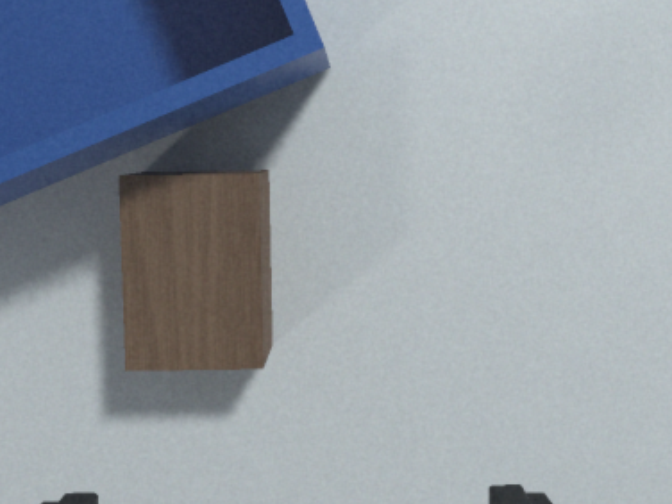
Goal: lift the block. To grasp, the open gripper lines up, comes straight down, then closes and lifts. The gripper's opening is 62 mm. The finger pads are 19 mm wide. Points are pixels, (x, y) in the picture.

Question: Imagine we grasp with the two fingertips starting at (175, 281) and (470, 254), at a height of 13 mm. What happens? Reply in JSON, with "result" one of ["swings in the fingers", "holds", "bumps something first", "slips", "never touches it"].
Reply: {"result": "bumps something first"}
